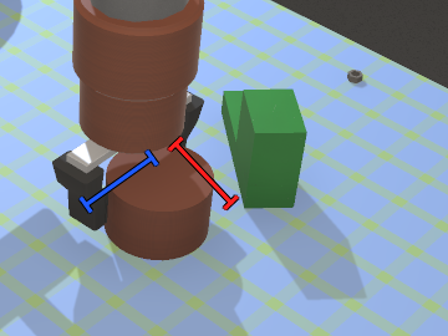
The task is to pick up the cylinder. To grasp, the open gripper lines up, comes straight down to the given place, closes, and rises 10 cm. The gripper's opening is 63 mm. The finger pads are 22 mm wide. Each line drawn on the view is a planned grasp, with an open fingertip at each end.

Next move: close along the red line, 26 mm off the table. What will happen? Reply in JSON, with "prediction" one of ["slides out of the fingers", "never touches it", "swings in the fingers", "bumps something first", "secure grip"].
{"prediction": "slides out of the fingers"}
